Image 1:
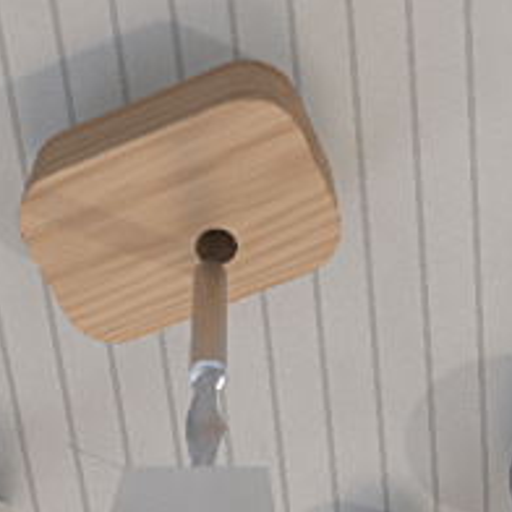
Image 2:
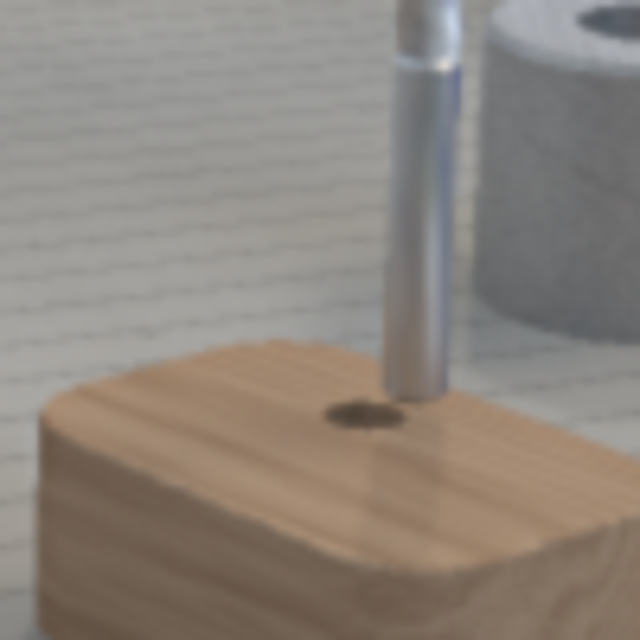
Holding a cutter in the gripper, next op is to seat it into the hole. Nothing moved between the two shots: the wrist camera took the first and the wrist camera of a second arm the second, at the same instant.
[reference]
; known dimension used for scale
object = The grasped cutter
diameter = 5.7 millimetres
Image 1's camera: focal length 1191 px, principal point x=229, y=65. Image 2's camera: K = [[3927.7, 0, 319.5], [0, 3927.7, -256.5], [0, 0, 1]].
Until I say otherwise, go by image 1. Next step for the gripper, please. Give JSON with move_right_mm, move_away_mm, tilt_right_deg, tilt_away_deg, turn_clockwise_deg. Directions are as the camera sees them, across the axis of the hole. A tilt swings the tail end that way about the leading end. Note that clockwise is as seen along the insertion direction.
{"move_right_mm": 0.9, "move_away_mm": -4.0, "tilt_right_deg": 0, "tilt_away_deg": 0, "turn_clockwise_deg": 0}
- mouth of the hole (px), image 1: x=216, y=247
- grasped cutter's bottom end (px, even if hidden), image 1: x=210, y=273
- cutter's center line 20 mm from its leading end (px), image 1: x=208, y=341
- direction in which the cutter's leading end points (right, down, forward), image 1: [0.00, -0.35, 0.94]
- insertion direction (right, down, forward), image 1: [0.00, -0.35, 0.94]
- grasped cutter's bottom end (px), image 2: x=414, y=395
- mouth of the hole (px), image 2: x=365, y=415
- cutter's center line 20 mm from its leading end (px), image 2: x=423, y=166
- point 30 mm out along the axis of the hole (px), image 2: x=377, y=71
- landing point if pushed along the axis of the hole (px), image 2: x=413, y=415
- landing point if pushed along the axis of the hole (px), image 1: x=210, y=268
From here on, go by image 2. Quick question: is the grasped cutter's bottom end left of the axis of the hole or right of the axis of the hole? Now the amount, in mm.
4 mm right
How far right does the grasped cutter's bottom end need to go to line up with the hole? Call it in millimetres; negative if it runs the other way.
-4
